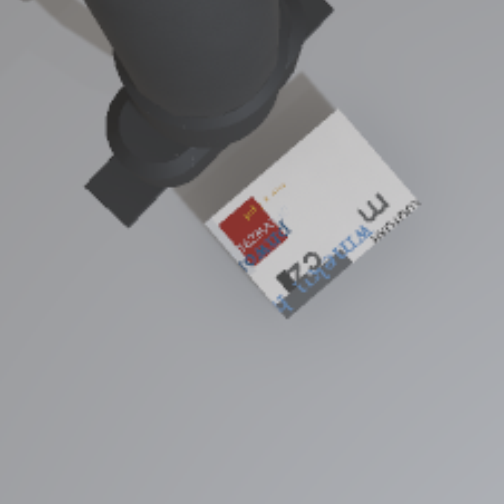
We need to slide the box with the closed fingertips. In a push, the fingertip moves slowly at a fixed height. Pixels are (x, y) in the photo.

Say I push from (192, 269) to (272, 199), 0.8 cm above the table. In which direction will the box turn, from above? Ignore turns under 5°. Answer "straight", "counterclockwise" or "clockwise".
clockwise
